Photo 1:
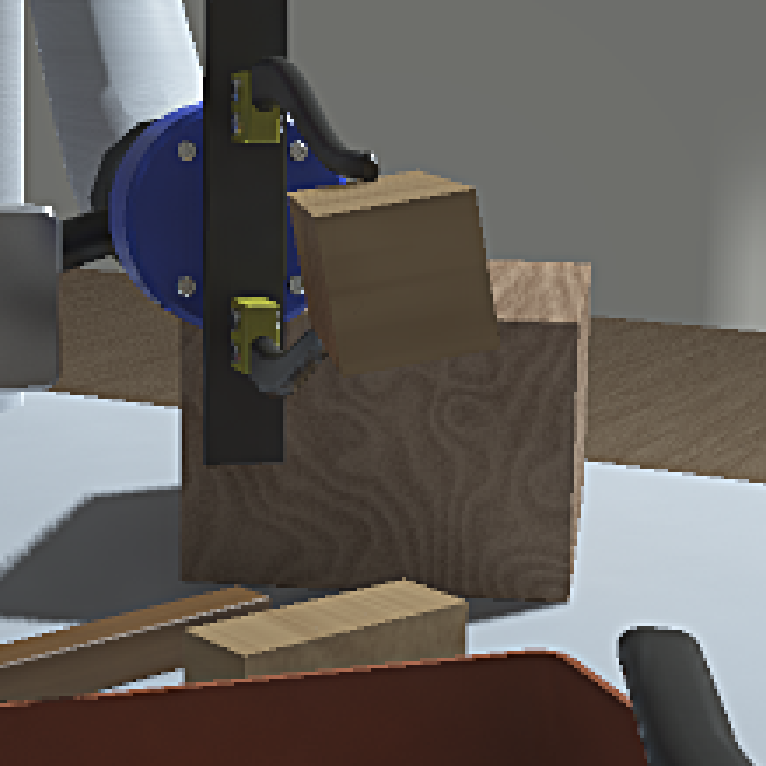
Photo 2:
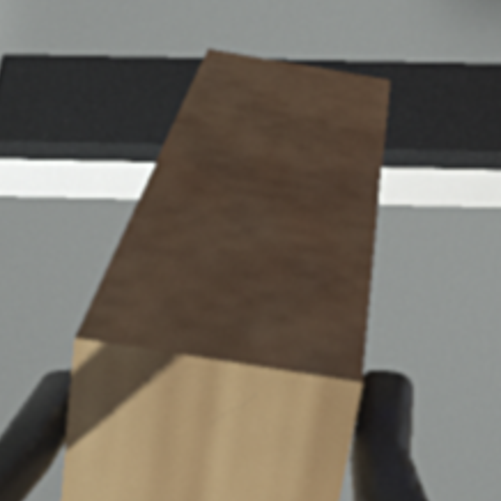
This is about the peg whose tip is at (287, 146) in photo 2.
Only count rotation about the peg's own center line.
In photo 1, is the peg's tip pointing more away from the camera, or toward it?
Toward
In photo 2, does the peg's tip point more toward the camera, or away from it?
Away
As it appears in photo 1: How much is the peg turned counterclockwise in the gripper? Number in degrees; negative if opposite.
10
